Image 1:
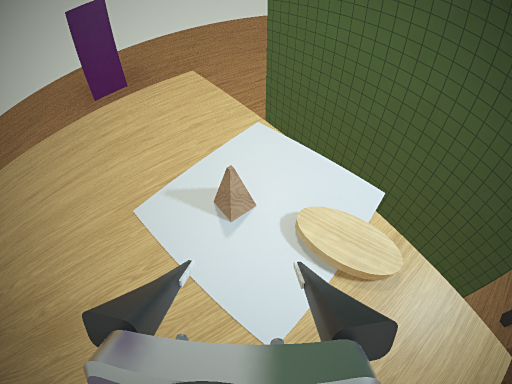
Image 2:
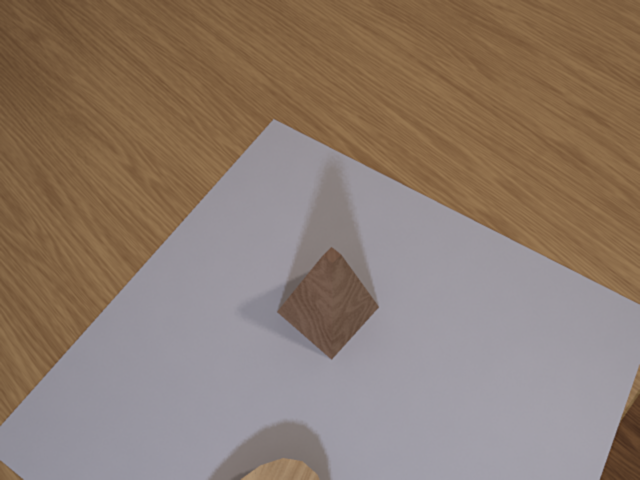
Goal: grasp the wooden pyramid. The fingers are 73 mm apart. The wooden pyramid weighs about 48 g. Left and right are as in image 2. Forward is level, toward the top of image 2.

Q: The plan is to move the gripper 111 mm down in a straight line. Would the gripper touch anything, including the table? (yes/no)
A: no
